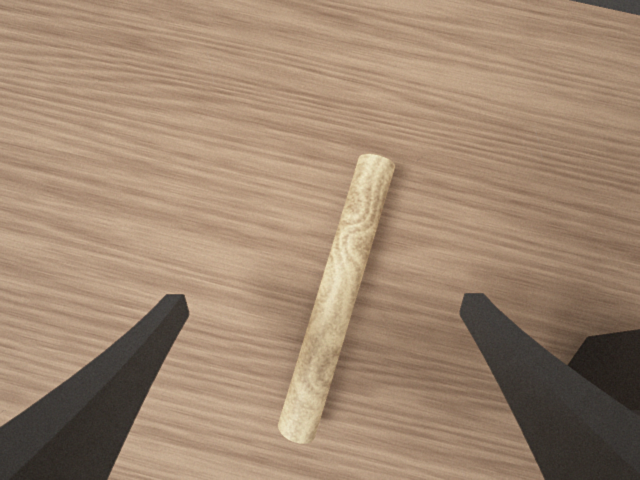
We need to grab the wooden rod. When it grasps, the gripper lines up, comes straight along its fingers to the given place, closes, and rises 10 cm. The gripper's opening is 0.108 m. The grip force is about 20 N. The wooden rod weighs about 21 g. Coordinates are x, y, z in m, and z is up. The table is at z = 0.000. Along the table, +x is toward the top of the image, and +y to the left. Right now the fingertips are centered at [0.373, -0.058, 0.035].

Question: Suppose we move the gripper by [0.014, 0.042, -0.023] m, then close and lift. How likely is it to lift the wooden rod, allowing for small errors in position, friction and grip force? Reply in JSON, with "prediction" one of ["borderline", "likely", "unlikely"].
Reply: {"prediction": "unlikely"}

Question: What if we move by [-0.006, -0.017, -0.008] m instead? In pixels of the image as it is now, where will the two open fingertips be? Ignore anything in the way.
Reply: [236, 314] and [494, 314]

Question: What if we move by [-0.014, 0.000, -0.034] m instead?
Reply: [218, 320] and [429, 320]

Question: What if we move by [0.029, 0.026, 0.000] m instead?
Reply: [124, 231] and [393, 229]

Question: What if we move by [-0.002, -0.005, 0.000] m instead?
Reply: [200, 307] and [475, 307]

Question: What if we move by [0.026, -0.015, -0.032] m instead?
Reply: [246, 241] and [458, 240]

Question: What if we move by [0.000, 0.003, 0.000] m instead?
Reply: [179, 303] and [454, 302]

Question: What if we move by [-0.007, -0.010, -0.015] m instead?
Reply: [226, 313] and [468, 313]
